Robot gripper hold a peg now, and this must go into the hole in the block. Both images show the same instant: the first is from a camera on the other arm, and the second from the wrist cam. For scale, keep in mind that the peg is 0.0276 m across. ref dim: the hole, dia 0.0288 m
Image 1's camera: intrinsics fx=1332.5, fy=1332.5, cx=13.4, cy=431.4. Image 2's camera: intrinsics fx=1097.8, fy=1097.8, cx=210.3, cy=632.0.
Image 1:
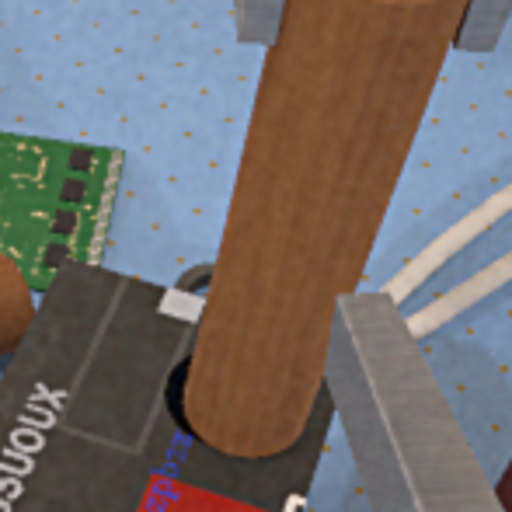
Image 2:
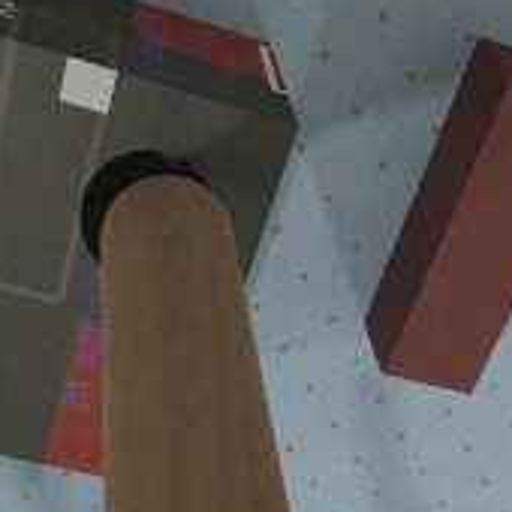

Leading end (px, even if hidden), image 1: (243, 409)
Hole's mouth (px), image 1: (227, 397)
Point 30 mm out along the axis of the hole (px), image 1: (247, 312)
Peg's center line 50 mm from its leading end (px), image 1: (288, 265)
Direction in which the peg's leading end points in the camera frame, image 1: [-0.03, 0.54, 0.84]
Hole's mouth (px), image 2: (148, 220)
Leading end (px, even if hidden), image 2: (166, 238)
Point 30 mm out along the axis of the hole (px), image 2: (151, 285)
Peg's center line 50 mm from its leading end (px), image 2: (180, 363)
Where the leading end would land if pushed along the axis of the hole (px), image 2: (166, 236)
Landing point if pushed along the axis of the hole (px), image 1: (243, 410)
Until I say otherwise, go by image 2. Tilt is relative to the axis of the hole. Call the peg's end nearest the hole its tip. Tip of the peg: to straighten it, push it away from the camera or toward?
Away
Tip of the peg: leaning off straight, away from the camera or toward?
Toward
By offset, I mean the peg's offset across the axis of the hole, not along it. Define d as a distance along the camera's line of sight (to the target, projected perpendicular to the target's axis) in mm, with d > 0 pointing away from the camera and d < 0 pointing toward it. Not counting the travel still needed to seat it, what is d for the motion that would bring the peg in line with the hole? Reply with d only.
-3.6
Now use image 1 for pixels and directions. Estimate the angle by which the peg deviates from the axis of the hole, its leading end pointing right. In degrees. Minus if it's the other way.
-1.4
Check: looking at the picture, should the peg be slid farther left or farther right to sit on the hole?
Farther left
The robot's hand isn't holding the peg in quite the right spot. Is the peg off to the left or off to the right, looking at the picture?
It's off to the right.
